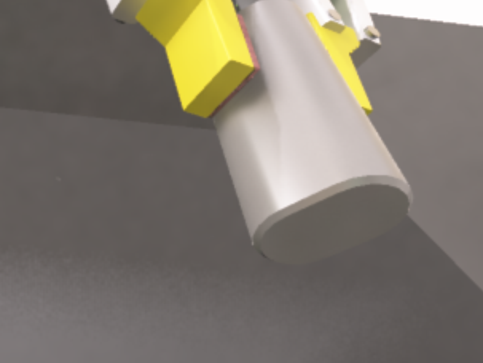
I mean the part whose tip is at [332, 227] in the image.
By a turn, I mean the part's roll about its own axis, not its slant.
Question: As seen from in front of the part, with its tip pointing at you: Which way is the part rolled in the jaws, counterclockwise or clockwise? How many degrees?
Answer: 26° clockwise
